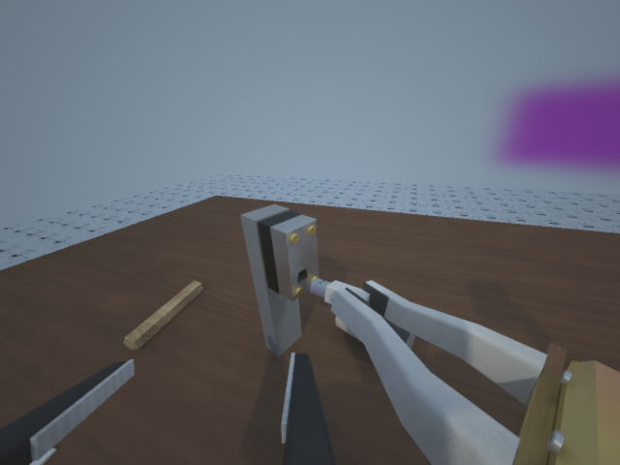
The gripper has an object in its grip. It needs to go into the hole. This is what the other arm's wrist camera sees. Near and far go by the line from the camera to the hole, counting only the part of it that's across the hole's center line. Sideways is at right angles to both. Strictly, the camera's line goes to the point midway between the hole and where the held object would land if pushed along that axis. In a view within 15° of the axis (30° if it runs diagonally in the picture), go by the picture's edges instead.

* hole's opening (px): (302, 275)
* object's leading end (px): (313, 284)
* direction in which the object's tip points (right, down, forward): [-0.85, -0.18, 0.50]
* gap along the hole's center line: 8.4 mm
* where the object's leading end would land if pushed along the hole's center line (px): (304, 279)
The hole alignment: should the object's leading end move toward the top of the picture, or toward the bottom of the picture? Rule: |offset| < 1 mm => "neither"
up
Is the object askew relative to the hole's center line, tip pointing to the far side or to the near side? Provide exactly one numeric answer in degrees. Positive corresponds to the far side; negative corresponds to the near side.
-4
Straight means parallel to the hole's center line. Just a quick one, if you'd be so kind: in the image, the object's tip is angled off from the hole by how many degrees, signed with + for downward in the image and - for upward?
+7°
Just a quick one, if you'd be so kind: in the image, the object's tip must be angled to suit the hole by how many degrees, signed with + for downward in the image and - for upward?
-7°
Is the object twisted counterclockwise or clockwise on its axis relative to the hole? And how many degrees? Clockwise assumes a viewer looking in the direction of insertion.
Can't tell exactly from this view: somewhere between 28° clockwise and 3° counterclockwise. A closer look or another angle would help.
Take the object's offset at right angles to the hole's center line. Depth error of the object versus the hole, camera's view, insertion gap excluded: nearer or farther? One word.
farther
